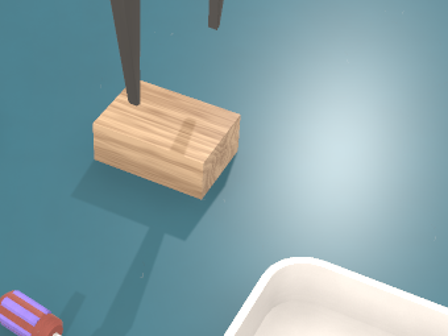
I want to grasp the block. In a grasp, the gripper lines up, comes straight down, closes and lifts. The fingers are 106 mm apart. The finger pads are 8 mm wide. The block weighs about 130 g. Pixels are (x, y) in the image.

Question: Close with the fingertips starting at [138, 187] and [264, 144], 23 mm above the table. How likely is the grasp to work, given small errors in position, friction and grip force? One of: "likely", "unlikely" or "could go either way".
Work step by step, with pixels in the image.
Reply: Way in: clear.
The fingers overlap it by 14 mm from their tips.
They meet a corner or a slope.
That's too steep for friction to hold.
Answer: unlikely
